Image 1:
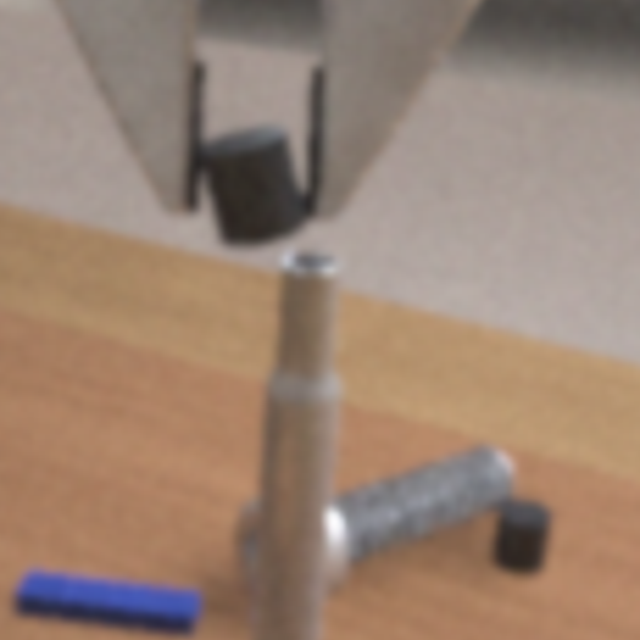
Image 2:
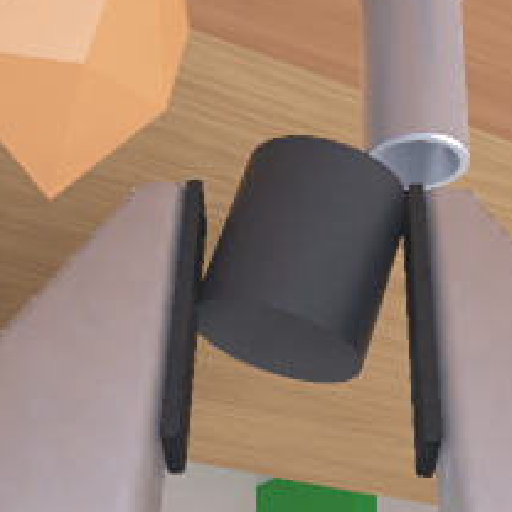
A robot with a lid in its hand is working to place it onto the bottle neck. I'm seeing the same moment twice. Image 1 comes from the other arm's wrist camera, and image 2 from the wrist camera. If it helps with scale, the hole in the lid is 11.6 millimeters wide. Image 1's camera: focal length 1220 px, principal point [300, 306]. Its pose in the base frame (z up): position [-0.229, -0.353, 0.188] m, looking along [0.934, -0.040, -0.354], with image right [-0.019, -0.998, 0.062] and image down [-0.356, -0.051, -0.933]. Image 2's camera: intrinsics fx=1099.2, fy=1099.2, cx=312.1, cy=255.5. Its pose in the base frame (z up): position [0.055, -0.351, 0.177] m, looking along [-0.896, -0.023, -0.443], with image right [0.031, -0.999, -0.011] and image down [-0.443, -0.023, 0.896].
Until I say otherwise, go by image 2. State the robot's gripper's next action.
Tilt the lid's rear end 16° right, pivoting on its leading end. Shift the lid 8 mm right and 3 mm away from the camera. Then slide it straight on.
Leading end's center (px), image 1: [263, 232]
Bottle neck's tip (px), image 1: [311, 261]
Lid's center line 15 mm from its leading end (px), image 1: [243, 147]
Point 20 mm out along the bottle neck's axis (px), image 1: [319, 145]
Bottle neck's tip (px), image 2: [415, 164]
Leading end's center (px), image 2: [329, 183]
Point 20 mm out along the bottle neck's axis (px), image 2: [422, 362]
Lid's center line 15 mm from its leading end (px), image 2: [280, 329]
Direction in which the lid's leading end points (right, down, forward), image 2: [0.29, -0.85, 0.43]
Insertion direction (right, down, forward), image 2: [0.01, -0.90, 0.44]
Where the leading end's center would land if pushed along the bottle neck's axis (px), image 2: [329, 147]
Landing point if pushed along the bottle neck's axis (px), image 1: [262, 254]
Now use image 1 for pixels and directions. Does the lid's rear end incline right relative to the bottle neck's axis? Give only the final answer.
No
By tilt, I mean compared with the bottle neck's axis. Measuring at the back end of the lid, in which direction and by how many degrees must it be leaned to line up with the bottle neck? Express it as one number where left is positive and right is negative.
-16°
